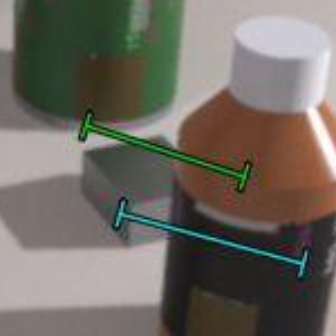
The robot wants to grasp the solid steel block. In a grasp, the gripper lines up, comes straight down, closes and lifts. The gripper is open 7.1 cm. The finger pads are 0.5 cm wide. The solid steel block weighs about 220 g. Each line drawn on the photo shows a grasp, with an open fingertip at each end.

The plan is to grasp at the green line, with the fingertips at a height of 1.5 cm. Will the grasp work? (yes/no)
no
